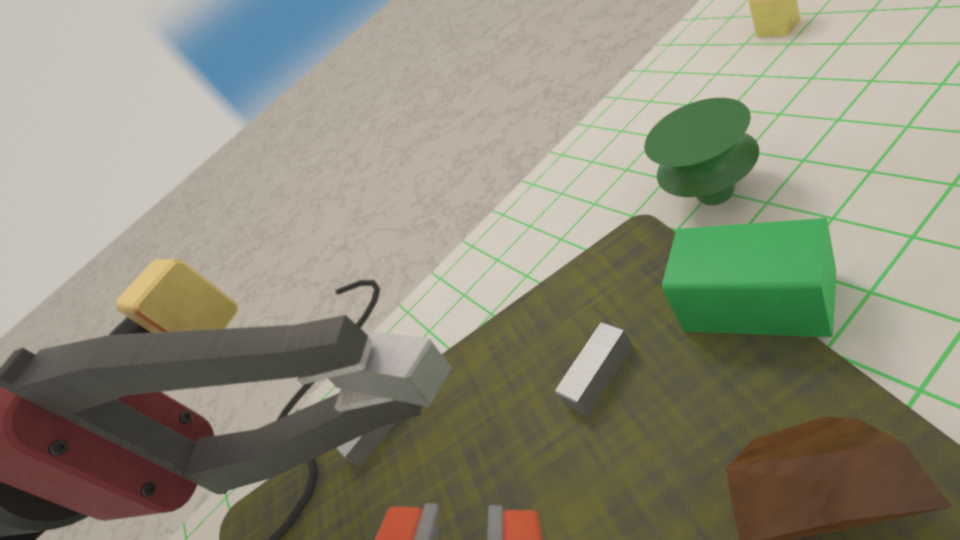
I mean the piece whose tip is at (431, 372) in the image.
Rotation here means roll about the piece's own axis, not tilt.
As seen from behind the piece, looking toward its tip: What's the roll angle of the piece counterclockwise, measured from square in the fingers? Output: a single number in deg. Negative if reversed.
6.5
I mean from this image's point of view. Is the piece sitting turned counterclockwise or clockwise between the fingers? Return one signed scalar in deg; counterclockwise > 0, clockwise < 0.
-6.5
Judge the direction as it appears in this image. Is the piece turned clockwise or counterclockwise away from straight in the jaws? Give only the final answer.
Clockwise
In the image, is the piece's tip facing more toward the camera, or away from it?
Toward
